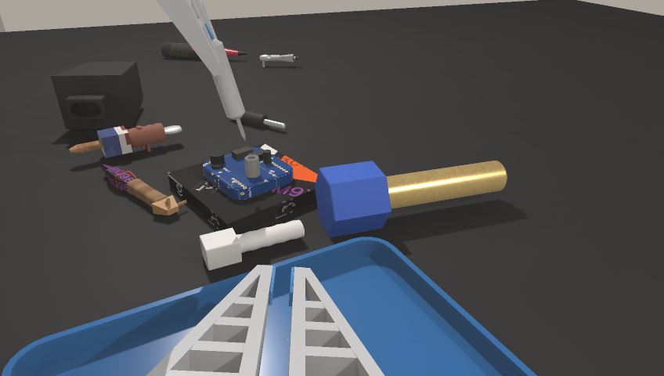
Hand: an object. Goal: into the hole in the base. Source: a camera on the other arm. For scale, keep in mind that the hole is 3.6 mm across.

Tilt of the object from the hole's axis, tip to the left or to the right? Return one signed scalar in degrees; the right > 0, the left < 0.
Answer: 12.7
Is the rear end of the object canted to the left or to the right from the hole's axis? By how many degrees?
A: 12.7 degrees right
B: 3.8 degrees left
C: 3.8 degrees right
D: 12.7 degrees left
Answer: D
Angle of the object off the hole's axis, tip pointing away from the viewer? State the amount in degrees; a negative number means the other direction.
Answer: 1.7
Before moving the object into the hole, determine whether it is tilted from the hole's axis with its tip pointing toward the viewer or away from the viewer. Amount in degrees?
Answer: Away, 1.7 degrees
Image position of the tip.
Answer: (245,140)
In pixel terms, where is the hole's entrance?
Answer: (251,157)
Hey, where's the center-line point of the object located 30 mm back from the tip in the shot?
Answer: (226,85)
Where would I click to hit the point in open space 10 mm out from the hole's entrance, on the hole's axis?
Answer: (250,139)
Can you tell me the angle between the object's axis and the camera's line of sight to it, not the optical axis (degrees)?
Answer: 65.7 degrees
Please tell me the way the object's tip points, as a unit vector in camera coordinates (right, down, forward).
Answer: [0.20, 0.82, 0.54]
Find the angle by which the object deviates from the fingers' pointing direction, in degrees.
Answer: 13.4 degrees
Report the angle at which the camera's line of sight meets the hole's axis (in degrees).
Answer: 64.7 degrees
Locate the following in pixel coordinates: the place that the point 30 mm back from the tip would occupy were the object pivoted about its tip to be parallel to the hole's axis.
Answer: (240,82)
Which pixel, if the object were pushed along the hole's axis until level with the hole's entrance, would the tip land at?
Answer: (246,158)
